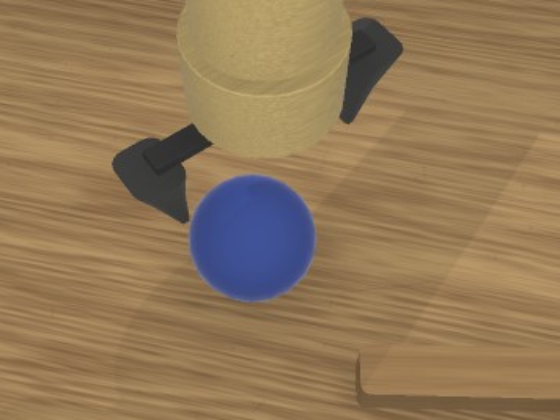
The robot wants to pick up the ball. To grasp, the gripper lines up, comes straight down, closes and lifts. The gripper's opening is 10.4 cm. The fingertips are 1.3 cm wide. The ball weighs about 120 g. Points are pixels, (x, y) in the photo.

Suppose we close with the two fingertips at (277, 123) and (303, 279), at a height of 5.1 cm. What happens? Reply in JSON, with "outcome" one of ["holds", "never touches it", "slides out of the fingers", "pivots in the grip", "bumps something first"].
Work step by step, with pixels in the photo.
Way in: clear.
The fingers overlap it by 1.7 cm from their tips.
They meet a corner or a slope.
That's too steep for friction to hold.
Answer: {"outcome": "slides out of the fingers"}
